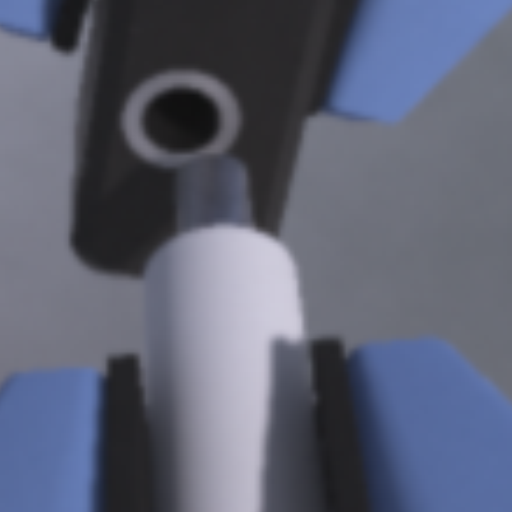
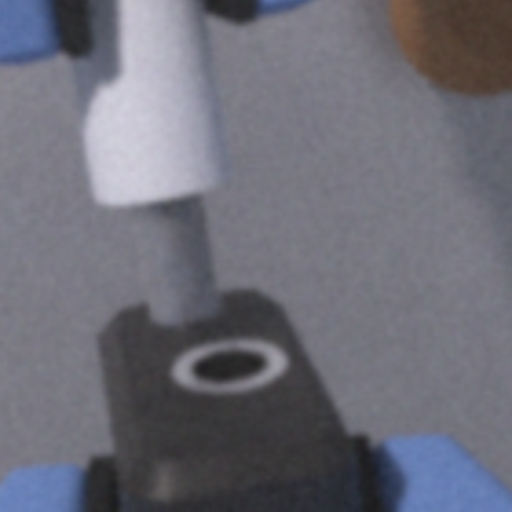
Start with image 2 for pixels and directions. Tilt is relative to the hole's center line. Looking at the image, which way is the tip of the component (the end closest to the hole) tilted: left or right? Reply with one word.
right

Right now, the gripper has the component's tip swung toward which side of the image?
Right

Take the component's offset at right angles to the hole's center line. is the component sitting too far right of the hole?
no

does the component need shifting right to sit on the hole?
yes

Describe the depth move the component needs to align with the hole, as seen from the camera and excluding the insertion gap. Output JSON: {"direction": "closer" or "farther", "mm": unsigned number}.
{"direction": "closer", "mm": 2.1}

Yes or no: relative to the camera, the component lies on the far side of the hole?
Yes

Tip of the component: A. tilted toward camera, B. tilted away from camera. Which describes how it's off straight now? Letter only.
A

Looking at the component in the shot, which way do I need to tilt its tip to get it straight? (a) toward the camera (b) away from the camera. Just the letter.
b

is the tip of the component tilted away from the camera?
no
